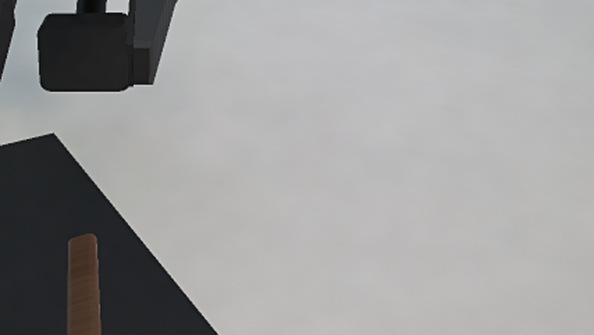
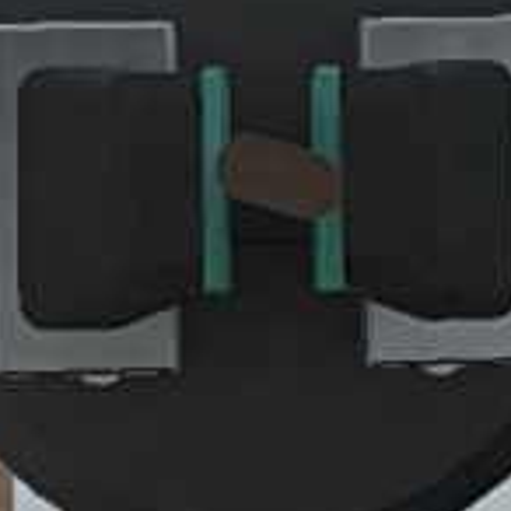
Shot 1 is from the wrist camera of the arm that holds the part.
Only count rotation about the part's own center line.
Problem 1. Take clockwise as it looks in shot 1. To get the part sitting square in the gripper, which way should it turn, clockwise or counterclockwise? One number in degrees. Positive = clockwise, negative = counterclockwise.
19
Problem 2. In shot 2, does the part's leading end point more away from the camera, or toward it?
Toward
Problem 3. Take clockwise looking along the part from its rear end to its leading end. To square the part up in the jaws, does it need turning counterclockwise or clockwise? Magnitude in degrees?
19° clockwise
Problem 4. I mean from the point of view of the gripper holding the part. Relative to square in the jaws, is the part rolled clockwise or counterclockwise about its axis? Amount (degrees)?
19° counterclockwise
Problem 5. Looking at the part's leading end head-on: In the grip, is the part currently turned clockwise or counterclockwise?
Clockwise
